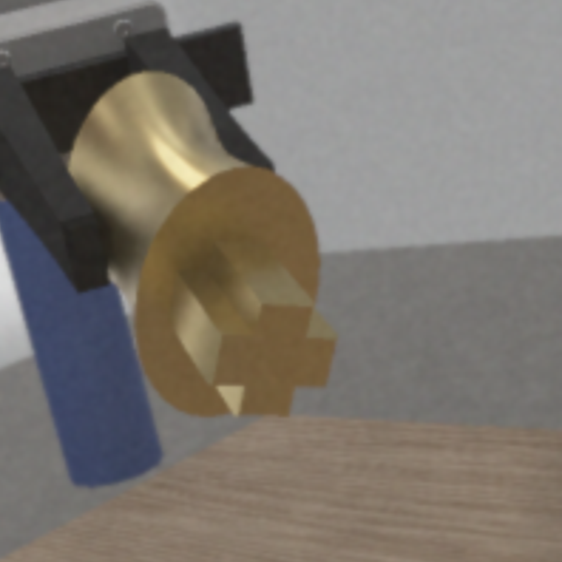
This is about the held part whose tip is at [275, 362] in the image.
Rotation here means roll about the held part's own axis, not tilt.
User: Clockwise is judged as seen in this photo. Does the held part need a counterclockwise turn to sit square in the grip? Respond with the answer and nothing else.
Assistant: Yes
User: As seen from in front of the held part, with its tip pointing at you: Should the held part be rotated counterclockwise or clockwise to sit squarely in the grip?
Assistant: Counterclockwise
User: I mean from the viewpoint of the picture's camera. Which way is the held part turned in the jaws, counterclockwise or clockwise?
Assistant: Clockwise
